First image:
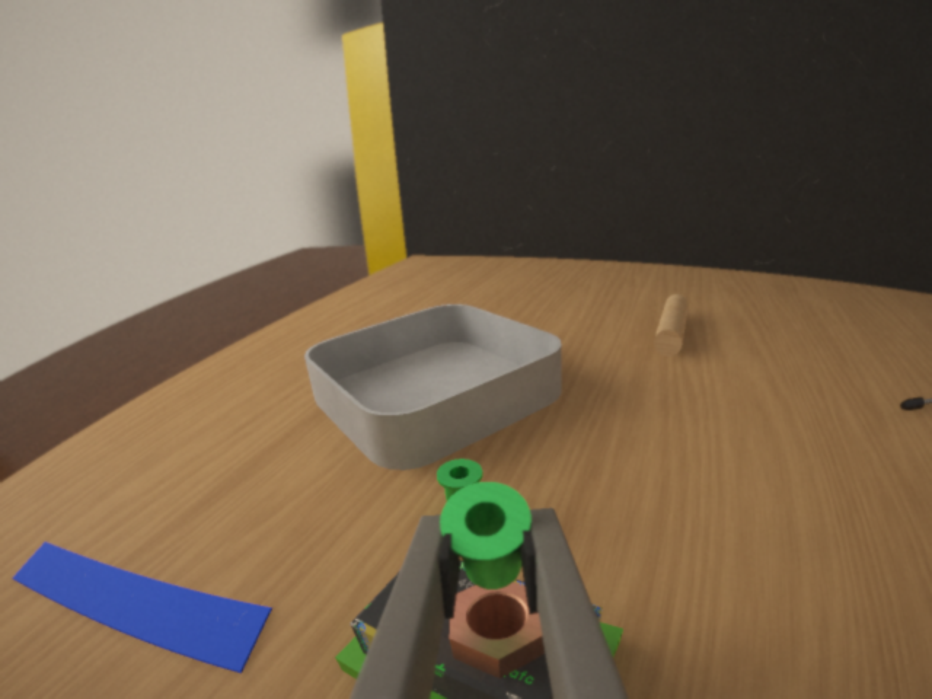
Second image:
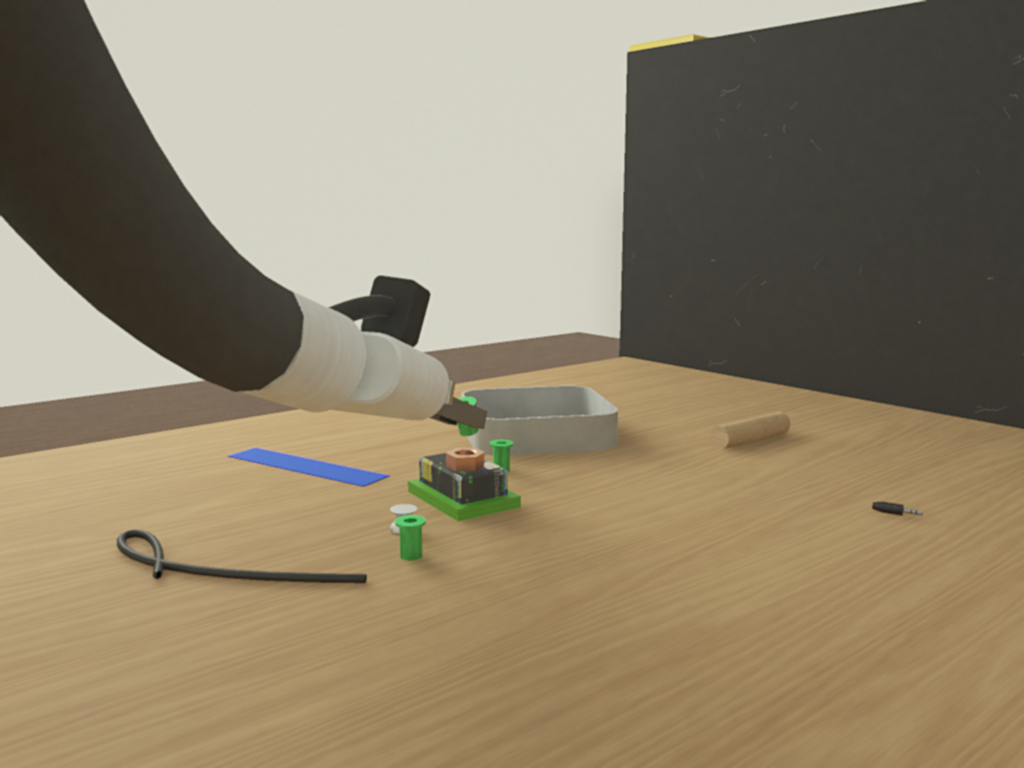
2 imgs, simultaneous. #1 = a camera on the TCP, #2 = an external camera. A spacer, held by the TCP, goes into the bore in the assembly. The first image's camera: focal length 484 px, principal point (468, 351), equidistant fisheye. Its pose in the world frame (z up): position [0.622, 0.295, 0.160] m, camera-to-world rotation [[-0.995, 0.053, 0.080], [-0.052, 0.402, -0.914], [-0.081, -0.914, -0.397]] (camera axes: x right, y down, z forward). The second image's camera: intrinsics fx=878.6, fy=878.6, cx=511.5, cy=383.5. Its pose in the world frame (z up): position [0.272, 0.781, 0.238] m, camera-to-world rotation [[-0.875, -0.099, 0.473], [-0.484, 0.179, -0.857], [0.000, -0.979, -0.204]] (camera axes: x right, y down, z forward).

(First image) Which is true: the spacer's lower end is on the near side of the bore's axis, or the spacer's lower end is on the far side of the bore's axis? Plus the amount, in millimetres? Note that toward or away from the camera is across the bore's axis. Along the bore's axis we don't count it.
far side, 6.4 mm
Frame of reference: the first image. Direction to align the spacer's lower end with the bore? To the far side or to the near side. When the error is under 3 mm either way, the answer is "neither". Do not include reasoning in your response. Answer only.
near side
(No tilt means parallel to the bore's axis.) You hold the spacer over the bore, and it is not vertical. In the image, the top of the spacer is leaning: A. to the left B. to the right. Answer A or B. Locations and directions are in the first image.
A
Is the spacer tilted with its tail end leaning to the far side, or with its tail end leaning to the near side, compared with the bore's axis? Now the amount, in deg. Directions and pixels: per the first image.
near side, 17 degrees
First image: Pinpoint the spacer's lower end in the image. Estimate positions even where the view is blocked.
(493, 564)
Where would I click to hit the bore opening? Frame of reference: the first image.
(497, 614)
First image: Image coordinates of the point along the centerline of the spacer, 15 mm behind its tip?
(488, 539)
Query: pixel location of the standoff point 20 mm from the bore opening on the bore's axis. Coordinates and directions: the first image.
(493, 571)
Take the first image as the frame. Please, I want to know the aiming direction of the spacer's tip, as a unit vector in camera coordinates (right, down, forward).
[0.11, 0.76, 0.65]
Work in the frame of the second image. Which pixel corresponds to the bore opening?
(465, 452)
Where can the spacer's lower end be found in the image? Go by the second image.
(468, 431)
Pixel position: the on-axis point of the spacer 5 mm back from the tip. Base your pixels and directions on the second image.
(467, 426)
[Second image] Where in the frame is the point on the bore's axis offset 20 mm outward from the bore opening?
(465, 428)
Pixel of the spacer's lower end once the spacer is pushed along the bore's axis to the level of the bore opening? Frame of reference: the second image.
(469, 450)
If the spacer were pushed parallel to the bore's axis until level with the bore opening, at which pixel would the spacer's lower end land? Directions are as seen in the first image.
(495, 597)
